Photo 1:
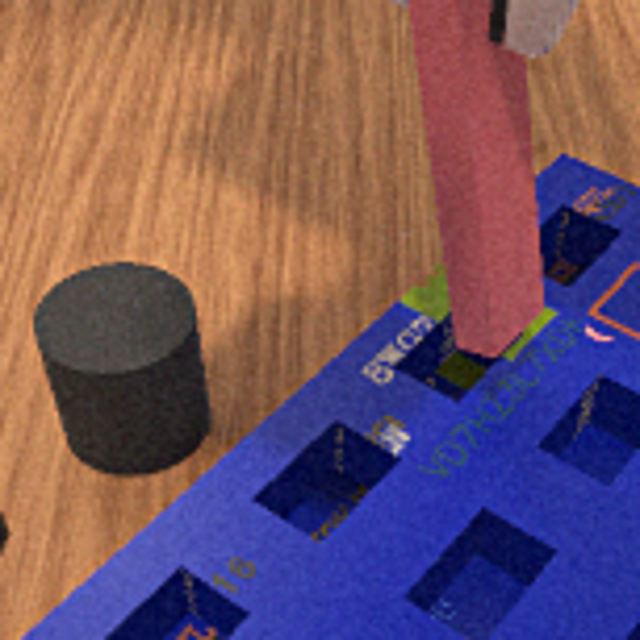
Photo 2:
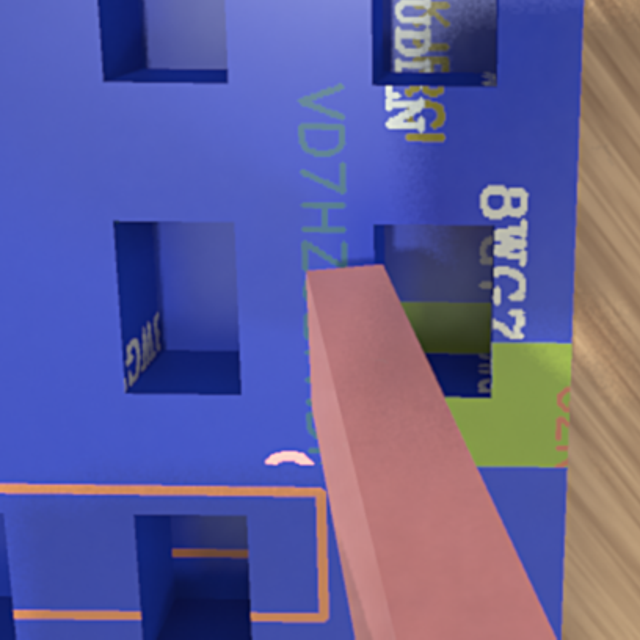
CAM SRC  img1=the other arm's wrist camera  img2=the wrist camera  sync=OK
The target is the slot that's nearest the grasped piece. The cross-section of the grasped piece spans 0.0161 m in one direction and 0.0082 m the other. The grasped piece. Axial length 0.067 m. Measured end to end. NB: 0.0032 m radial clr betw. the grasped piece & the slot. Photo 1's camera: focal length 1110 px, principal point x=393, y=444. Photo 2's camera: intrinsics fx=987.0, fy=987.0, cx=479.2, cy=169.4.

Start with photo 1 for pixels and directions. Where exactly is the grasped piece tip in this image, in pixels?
x=501, y=331
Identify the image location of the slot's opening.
x=459, y=350
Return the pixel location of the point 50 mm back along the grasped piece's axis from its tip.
x=471, y=54
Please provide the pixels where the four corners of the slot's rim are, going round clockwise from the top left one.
x=392, y=366, x=460, y=301, x=523, y=334, x=457, y=402
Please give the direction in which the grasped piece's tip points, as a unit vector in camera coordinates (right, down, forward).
[0.15, 0.76, 0.64]
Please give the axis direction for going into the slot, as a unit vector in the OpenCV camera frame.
[-0.03, 0.64, 0.77]
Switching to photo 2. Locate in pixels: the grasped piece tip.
x=346, y=334
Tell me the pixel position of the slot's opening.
x=433, y=312
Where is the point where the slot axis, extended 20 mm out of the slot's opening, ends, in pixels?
x=425, y=382
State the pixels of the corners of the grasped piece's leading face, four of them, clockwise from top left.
x=312, y=274, x=375, y=269, x=378, y=391, x=317, y=398
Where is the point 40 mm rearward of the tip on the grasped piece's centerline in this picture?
x=412, y=554
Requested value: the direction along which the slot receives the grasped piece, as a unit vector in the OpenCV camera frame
[0.00, -0.22, 0.98]
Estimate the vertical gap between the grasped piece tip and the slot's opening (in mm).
12.0 mm
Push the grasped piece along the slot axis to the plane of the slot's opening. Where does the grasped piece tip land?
x=359, y=297
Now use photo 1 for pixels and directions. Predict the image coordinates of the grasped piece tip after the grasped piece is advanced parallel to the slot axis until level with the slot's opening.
x=494, y=377
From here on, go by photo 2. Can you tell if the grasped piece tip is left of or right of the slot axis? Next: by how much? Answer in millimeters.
left, 9.4 mm
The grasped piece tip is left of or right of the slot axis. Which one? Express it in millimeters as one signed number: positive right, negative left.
-9.4
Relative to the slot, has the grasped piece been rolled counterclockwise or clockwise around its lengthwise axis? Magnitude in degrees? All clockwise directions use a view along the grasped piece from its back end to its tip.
counterclockwise, 1°
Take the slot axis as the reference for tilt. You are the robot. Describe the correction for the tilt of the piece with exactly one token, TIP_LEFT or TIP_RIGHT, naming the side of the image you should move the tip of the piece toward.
TIP_RIGHT
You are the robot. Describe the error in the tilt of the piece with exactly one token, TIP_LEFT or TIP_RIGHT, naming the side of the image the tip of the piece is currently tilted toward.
TIP_LEFT
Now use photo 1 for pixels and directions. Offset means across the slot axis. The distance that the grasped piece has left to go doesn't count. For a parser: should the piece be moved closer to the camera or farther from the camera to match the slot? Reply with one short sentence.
It should be moved farther from the camera.
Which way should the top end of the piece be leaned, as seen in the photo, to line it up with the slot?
Right
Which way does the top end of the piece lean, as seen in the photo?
Left
